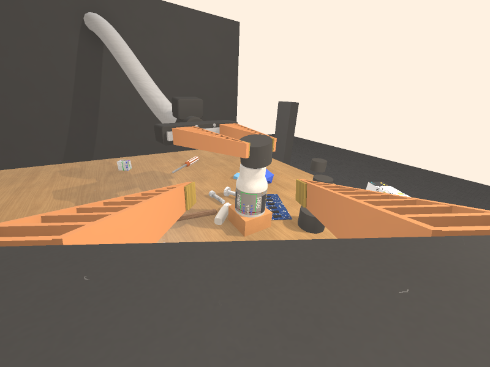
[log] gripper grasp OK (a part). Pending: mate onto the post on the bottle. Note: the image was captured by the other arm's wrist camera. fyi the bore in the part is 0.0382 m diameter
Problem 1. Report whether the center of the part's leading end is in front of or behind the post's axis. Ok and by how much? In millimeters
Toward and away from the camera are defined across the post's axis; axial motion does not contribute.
Hard to tell from this view: somewhere between 13 mm in front and 6 mm behind. I'd look again from closer, or from another side.
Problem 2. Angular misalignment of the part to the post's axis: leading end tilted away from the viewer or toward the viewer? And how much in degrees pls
Away, 10.6°
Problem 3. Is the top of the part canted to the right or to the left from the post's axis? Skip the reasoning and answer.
Left
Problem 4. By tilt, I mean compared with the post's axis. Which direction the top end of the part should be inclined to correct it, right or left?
It should be inclined to the right.
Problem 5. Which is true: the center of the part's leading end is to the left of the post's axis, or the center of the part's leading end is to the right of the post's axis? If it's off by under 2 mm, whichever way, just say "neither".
Right
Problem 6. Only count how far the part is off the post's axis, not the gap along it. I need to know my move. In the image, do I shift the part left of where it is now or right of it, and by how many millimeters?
Left of it, 4 mm
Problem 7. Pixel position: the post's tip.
[253, 164]
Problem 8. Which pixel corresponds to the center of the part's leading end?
[256, 160]
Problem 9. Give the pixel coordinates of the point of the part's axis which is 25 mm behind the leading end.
[255, 143]
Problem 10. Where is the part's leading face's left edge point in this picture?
[240, 161]
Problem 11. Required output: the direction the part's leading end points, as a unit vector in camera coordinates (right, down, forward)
[0.06, 0.82, 0.56]
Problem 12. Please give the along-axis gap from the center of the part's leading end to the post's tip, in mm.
9 mm
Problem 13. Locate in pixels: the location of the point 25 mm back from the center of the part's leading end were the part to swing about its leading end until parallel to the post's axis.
[257, 142]
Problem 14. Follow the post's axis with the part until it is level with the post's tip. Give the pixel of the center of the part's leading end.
[255, 167]
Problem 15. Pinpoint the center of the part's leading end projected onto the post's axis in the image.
[253, 158]
